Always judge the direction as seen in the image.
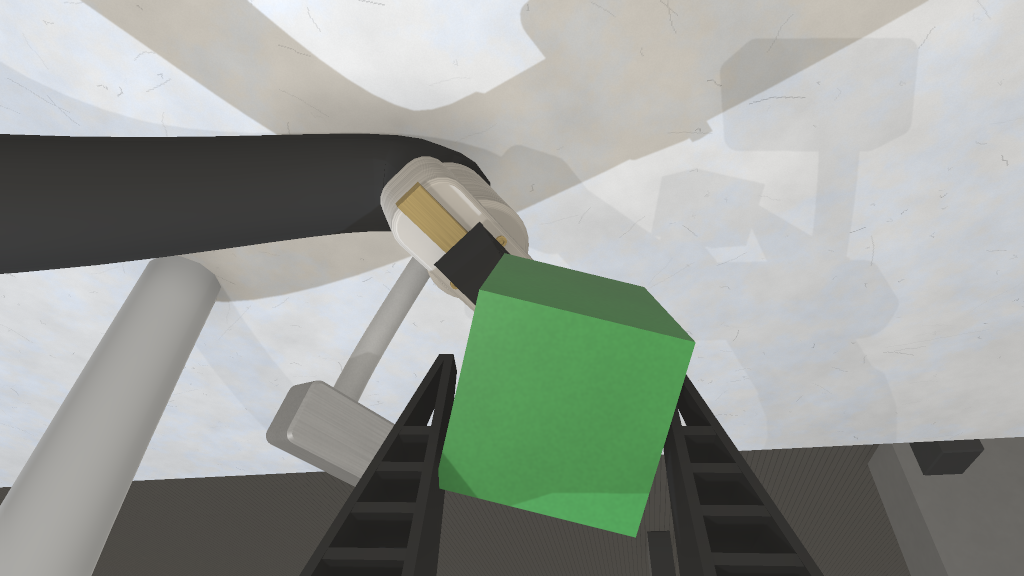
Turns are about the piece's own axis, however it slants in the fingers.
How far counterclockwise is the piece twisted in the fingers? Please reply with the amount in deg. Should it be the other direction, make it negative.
-14.8
